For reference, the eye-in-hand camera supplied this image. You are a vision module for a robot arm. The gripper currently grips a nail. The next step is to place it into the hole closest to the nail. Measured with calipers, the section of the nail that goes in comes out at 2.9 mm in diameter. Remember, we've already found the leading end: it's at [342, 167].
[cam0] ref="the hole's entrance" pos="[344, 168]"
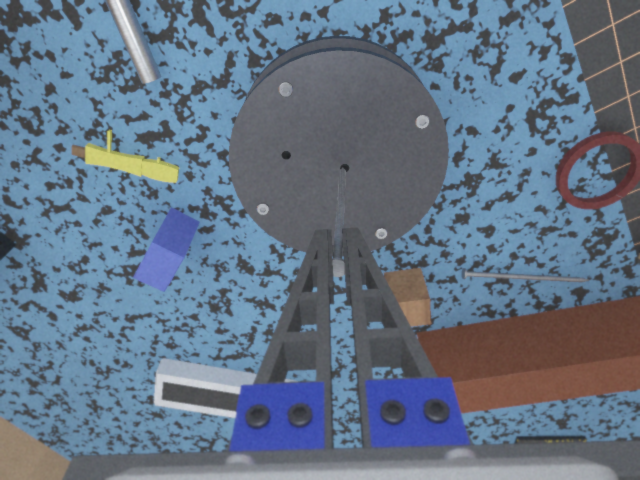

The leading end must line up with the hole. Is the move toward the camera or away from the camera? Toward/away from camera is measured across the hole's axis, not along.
Away
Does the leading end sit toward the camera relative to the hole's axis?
Yes
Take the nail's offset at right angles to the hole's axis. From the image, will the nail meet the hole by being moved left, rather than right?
No
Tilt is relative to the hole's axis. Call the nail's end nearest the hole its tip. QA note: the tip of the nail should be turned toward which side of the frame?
Left
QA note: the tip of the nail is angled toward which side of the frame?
Right
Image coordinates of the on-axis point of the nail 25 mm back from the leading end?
[341, 195]
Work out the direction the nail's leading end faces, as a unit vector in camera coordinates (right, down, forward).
[0.08, -0.56, 0.83]
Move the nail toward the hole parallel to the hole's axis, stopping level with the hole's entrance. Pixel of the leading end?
[342, 166]
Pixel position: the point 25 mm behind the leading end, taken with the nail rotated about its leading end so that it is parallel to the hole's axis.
[345, 195]
